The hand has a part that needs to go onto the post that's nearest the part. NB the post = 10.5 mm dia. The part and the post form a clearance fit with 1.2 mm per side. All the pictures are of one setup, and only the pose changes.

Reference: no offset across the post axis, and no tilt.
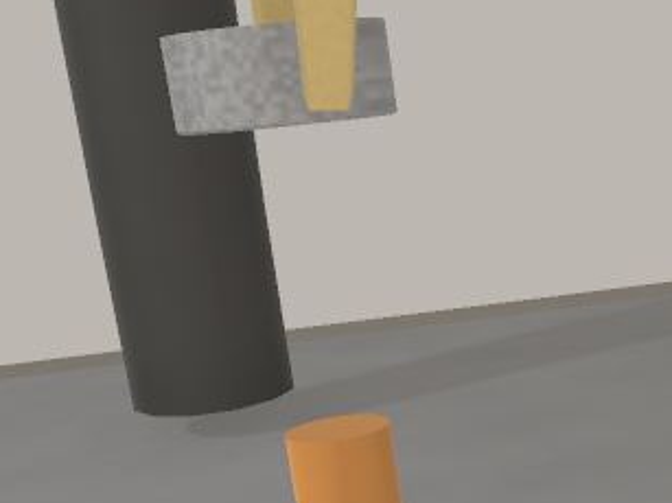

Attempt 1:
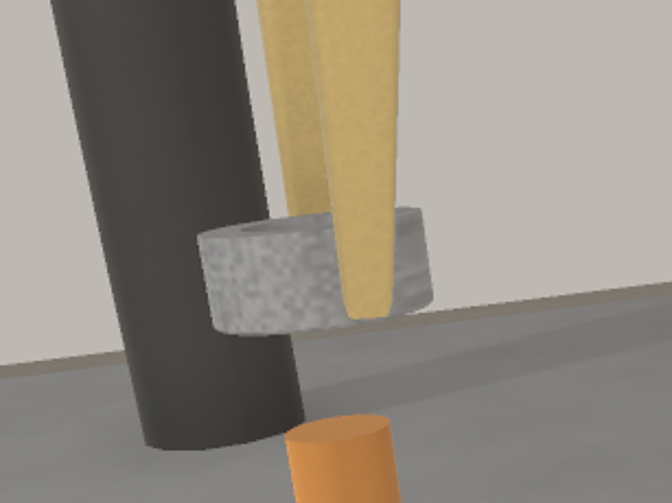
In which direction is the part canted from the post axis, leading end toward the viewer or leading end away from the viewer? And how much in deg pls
toward, 1°
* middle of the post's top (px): [337, 428]
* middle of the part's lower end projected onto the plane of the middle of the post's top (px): [346, 441]
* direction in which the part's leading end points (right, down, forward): [0.10, 0.96, 0.27]
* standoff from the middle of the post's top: 12.5 mm

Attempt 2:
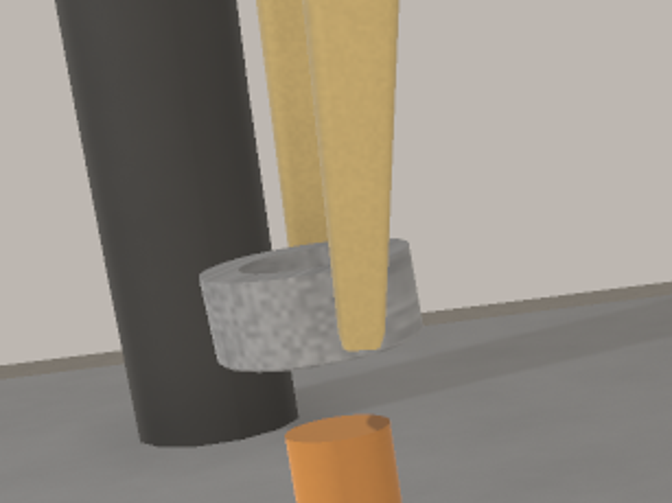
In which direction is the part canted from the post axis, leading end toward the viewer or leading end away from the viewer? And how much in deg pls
away, 2°
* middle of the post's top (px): [337, 428]
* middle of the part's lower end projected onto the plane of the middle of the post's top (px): [335, 424]
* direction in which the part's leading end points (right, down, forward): [0.12, 0.94, 0.32]
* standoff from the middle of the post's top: 8.4 mm

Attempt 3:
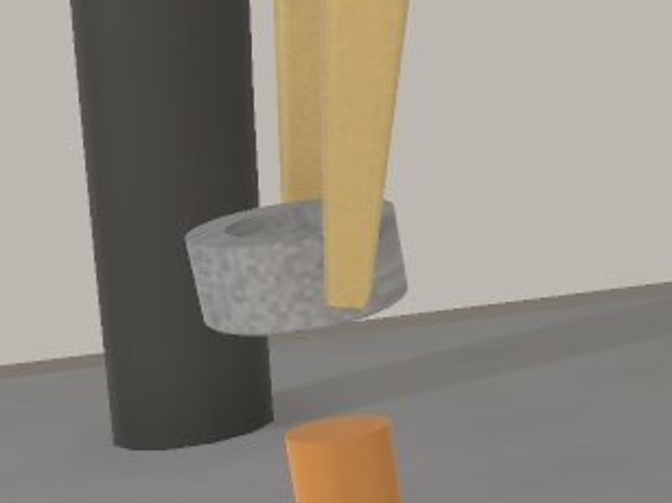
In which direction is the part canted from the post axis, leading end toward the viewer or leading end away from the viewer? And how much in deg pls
away, 6°
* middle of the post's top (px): [337, 428]
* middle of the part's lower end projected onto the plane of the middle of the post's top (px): [326, 419]
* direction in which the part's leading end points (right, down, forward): [0.10, 0.92, 0.39]
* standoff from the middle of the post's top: 12.1 mm

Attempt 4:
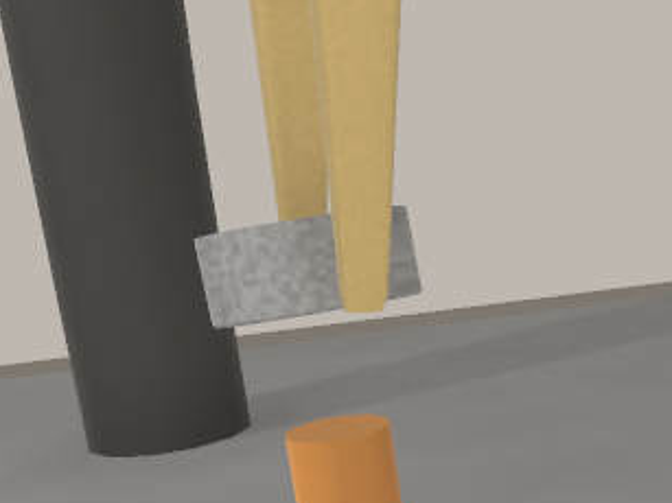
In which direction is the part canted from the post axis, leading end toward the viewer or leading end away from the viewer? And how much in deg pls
toward, 7°
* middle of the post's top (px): [337, 428]
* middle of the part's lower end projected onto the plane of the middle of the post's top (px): [338, 427]
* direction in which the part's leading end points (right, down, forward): [0.16, 0.97, 0.17]
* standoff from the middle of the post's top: 12.0 mm
